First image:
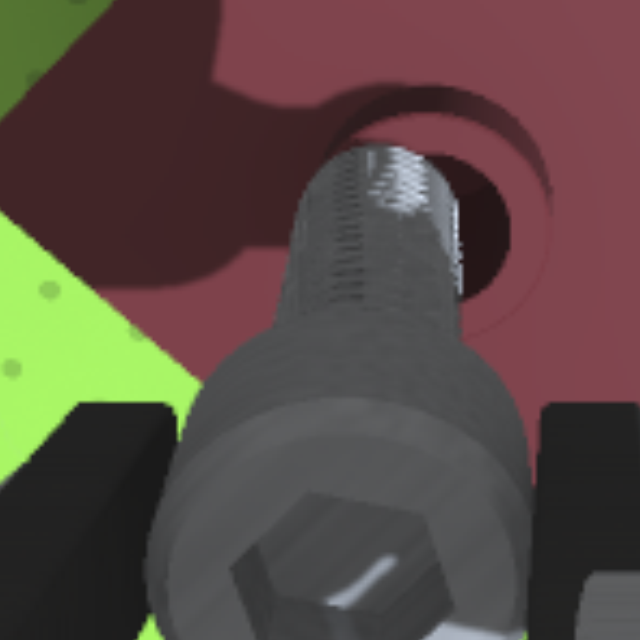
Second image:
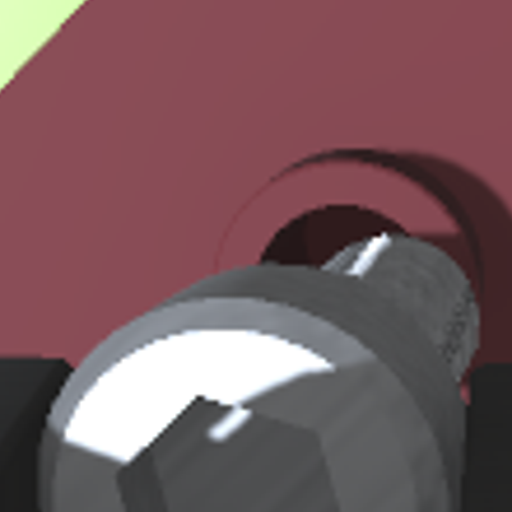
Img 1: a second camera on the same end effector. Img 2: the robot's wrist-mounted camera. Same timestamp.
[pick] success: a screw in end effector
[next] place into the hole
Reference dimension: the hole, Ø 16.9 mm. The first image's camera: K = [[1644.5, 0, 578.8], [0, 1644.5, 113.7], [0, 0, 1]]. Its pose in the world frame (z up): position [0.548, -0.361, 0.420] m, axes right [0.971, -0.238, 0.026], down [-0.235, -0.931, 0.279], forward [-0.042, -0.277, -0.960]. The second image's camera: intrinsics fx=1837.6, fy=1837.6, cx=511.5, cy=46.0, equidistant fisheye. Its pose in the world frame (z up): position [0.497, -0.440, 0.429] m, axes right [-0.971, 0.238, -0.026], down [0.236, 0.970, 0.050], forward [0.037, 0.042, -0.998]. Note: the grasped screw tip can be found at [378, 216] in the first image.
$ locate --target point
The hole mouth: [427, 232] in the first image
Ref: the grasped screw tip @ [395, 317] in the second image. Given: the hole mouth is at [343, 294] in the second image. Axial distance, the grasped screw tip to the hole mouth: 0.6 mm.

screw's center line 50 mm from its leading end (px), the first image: [355, 467]
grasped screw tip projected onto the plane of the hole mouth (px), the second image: [395, 316]
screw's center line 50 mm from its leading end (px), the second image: [284, 450]
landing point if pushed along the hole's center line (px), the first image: [379, 214]
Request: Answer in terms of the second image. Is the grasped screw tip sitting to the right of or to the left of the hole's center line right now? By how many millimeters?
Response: right, 4.8 mm
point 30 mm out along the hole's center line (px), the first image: [405, 357]
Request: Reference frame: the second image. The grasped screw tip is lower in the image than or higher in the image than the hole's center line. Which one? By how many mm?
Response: lower, 1.9 mm
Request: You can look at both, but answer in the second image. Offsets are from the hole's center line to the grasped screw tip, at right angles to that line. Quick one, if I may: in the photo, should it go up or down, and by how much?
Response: Up, 1.9 mm
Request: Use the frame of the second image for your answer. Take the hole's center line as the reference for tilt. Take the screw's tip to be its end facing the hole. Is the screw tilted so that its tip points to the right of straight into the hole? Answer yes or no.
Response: yes
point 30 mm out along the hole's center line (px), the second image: [298, 366]
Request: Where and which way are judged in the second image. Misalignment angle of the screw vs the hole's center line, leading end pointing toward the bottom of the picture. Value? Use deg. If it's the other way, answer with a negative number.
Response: 1
